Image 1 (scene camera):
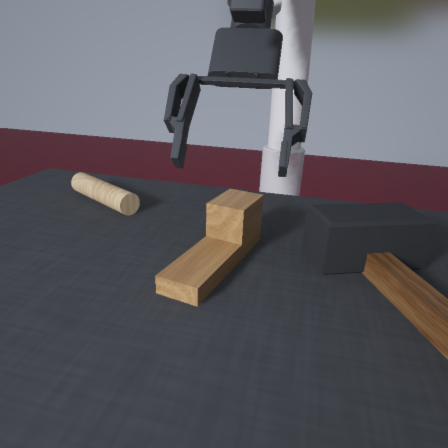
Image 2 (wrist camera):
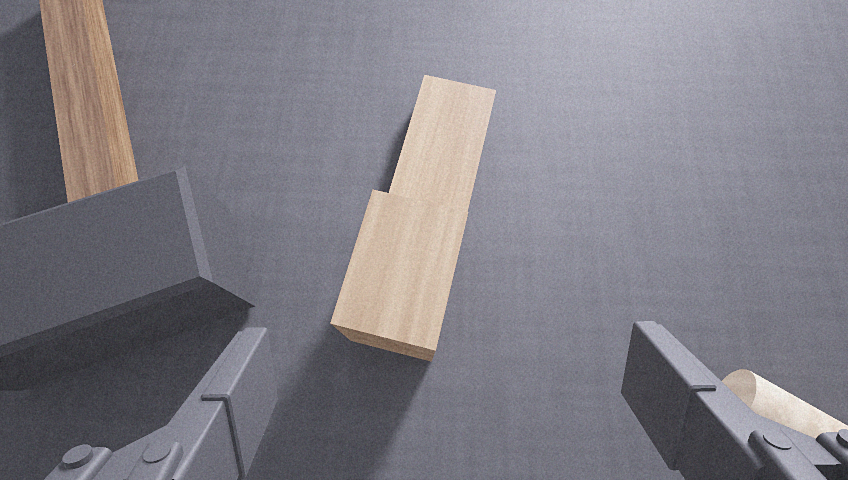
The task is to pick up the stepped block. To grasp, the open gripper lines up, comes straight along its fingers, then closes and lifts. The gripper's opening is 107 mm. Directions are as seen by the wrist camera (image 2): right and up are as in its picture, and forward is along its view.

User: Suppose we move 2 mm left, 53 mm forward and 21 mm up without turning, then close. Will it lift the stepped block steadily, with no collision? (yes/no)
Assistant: yes

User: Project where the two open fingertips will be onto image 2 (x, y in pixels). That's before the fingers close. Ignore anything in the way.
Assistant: (310, 280) and (564, 276)

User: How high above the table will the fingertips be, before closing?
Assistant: 30 mm

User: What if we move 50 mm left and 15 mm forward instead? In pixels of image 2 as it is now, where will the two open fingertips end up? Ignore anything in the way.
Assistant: (139, 352) and (458, 346)
